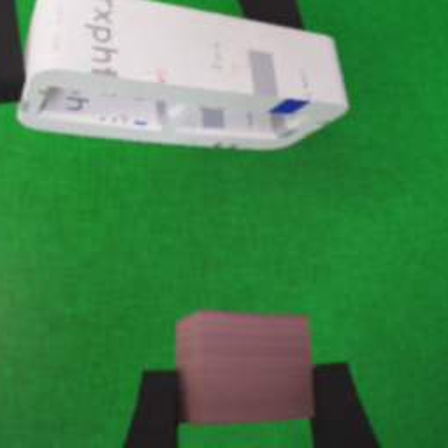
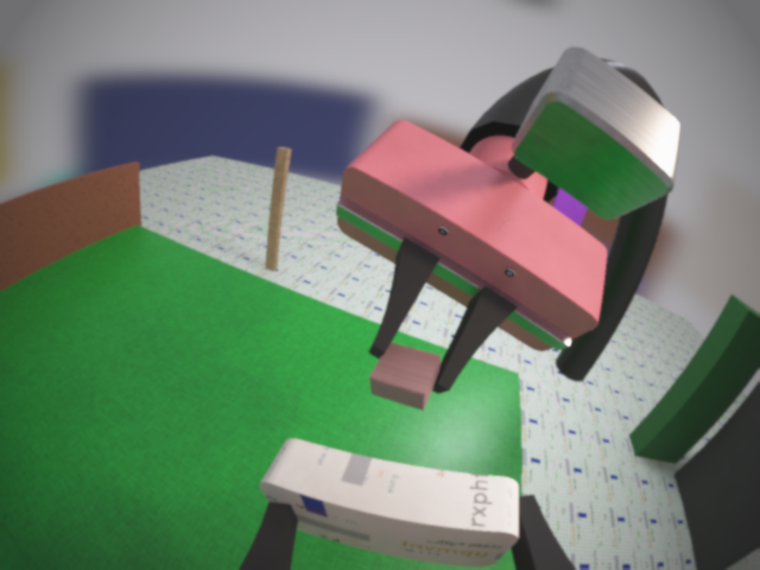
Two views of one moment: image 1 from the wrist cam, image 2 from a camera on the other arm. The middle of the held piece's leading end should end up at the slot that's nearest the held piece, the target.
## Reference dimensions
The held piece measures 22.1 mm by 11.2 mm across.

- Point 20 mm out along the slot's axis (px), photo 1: (251, 216)
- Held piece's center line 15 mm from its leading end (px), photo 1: (245, 393)

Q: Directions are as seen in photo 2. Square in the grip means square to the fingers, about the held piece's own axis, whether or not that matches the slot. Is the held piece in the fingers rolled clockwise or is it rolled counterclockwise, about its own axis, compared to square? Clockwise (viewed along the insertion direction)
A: Clockwise
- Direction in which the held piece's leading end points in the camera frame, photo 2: [-0.41, 0.56, -0.72]

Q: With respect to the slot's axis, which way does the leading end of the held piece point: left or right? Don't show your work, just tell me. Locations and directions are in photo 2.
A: Left

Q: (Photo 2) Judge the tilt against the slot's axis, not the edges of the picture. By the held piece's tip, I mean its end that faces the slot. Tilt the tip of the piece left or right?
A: Right
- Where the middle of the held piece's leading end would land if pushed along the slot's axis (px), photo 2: (366, 484)

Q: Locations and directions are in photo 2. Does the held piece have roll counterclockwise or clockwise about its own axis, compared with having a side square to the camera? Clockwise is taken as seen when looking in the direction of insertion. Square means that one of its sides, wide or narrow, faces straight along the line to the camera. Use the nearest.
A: Clockwise
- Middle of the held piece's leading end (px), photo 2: (396, 395)
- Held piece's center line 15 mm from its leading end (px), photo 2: (410, 366)
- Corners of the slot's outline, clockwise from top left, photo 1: (178, 130), (203, 108), (304, 117), (272, 137)

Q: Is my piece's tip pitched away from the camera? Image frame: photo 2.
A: Yes.

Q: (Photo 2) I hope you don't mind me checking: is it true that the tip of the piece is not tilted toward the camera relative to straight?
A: Yes

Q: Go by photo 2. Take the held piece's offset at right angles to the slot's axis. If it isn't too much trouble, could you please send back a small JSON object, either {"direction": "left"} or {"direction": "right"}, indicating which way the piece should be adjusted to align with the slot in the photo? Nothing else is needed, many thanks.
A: {"direction": "left"}

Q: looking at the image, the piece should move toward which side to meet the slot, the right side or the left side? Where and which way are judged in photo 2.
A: the left side
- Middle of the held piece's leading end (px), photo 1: (242, 318)
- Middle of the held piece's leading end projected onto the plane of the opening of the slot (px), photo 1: (224, 124)
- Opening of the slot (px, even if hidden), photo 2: (353, 480)
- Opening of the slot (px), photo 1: (241, 124)
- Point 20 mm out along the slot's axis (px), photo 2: (371, 432)

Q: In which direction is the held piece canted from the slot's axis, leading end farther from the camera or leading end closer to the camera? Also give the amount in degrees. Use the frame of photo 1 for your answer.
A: 15° farther

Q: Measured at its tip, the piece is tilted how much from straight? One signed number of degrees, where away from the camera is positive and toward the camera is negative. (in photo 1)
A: +15°
